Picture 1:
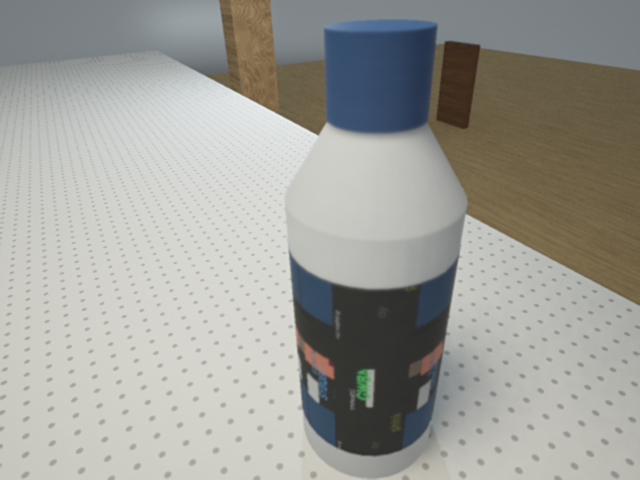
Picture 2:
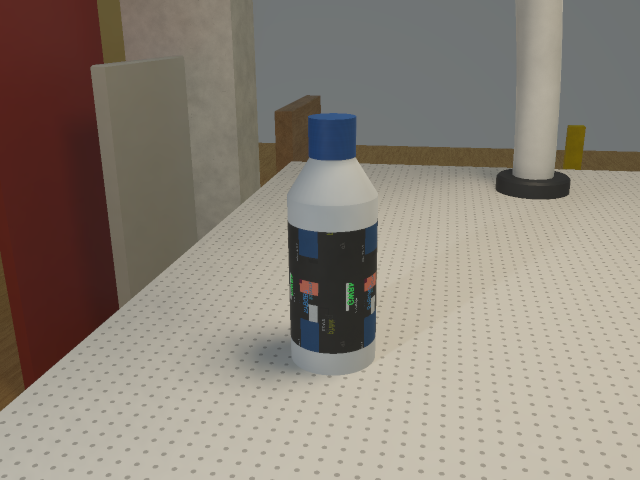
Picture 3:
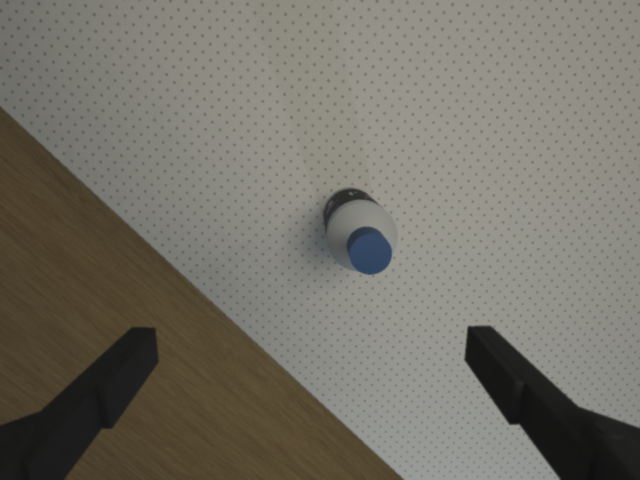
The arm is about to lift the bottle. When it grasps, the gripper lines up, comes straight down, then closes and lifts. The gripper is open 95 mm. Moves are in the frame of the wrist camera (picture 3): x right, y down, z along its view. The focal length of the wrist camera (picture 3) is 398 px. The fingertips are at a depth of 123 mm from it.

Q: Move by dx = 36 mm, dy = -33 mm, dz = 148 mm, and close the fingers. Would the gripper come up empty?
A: No

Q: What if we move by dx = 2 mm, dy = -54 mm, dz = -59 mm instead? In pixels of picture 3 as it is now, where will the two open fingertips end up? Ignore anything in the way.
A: (21, 103) and (610, 106)

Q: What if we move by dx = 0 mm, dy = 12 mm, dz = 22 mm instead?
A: (182, 362) and (443, 360)
